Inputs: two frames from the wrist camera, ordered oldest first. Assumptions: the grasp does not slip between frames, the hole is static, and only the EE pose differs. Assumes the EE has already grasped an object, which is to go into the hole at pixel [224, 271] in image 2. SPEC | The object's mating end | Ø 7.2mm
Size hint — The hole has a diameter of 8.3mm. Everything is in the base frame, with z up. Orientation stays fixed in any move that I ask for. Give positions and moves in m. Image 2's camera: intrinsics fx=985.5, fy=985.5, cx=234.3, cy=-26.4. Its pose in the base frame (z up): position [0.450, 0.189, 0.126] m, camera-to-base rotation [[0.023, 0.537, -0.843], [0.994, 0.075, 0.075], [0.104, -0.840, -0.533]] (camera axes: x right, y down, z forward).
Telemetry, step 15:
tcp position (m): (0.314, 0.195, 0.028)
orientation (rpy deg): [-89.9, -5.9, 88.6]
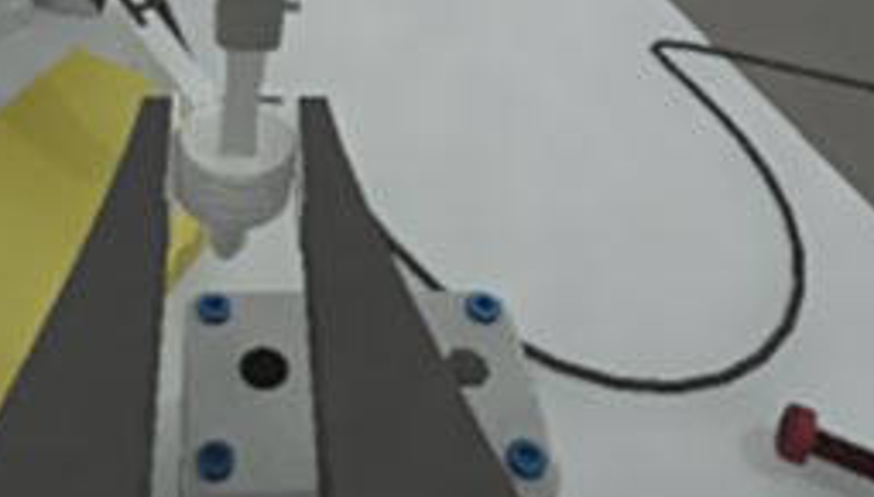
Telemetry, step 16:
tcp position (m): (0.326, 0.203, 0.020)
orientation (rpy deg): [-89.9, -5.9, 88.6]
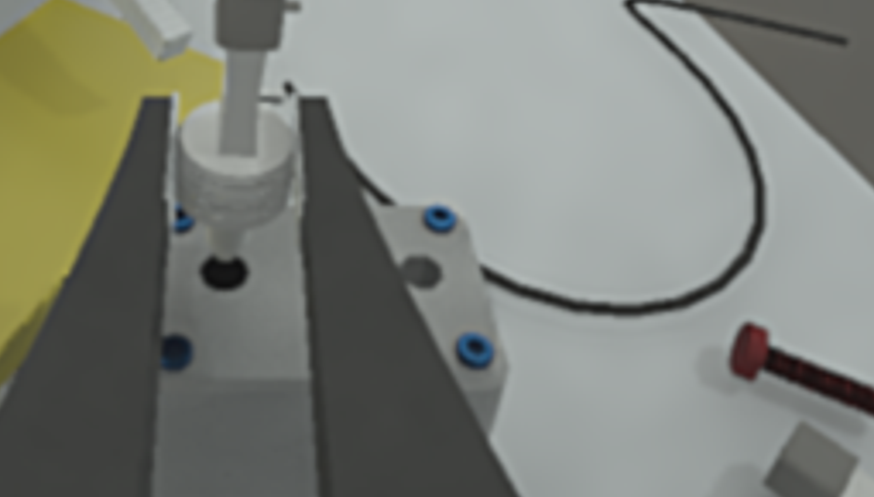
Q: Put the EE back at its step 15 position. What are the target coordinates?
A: (0.314, 0.195, 0.028)

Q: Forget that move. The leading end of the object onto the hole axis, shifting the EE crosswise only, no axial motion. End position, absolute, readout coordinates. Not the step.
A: (0.329, 0.203, 0.020)

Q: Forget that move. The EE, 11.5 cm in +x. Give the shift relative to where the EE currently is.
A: (0.115, 0.000, 0.000)
